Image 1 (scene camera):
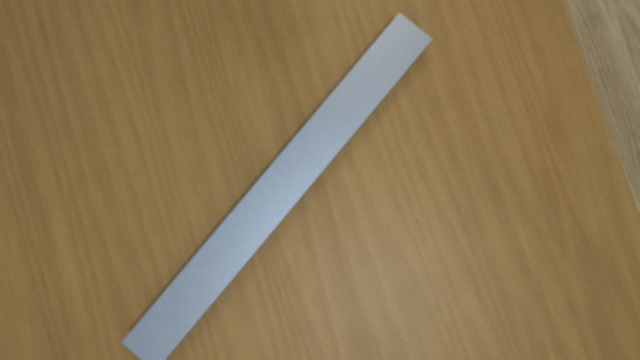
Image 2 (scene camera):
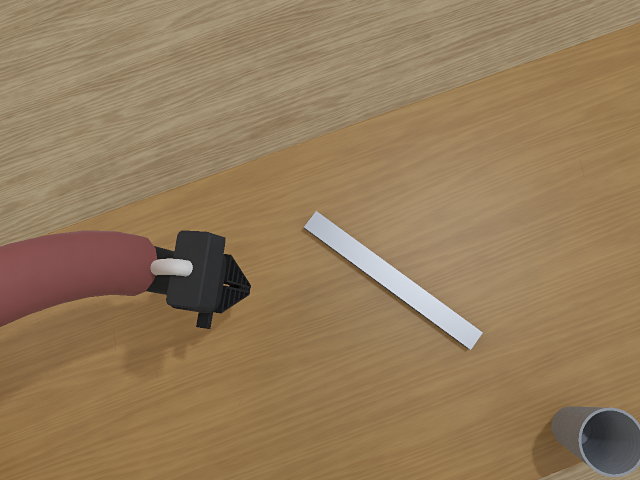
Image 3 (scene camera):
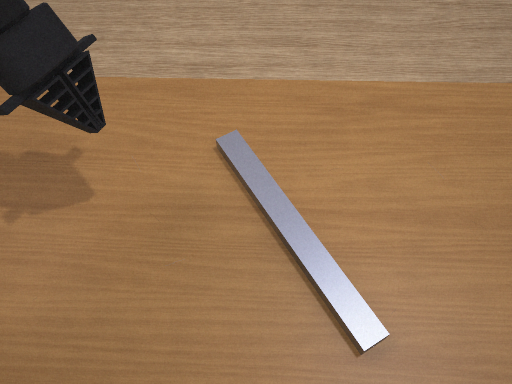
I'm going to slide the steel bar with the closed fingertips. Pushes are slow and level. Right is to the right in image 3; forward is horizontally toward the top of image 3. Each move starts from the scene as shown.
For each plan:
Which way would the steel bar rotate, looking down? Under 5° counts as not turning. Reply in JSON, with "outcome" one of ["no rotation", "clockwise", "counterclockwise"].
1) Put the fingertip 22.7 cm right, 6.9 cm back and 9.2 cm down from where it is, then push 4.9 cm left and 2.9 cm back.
{"outcome": "clockwise"}
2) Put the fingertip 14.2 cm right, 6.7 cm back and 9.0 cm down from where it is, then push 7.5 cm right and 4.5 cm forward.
{"outcome": "clockwise"}
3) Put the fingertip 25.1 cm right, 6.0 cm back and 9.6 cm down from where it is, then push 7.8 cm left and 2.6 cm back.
{"outcome": "clockwise"}
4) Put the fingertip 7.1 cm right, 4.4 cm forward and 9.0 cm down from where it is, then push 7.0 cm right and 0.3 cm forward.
{"outcome": "clockwise"}
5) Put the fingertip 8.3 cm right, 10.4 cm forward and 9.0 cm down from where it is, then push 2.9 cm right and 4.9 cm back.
{"outcome": "no rotation"}
